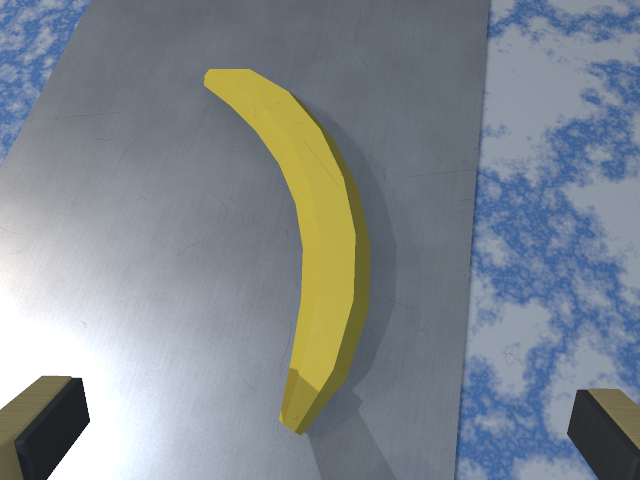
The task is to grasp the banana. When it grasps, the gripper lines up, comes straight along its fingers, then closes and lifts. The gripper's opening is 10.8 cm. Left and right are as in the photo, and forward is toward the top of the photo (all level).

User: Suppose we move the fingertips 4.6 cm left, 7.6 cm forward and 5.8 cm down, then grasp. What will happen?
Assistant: A finger hits the banana on the way in.

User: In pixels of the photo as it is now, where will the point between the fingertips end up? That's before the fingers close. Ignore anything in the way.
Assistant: [213, 210]

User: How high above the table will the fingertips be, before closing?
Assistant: 0.9 cm

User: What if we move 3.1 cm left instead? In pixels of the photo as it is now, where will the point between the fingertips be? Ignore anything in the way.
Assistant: [187, 405]

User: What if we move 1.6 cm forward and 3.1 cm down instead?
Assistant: [325, 350]
